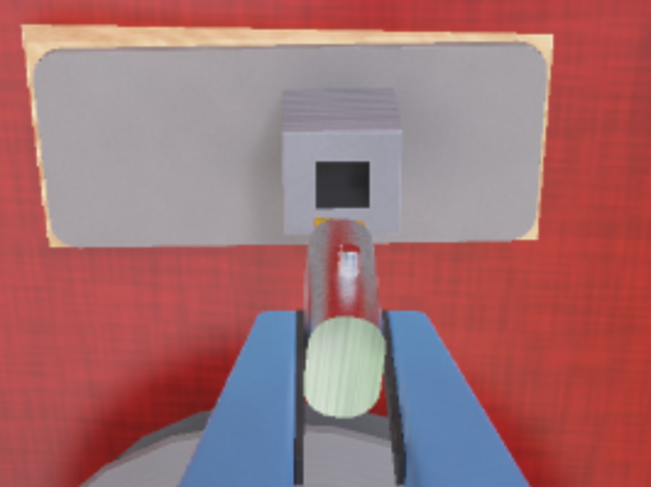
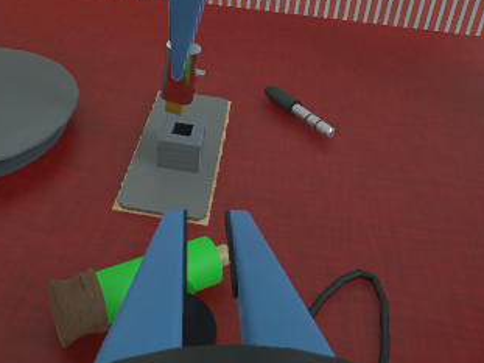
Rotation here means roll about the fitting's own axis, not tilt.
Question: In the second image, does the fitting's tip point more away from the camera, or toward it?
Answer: away
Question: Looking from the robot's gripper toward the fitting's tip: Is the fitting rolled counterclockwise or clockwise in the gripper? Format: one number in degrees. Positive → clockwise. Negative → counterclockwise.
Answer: 5
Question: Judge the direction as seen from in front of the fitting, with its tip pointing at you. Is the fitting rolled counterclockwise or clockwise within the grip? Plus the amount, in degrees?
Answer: 5° counterclockwise
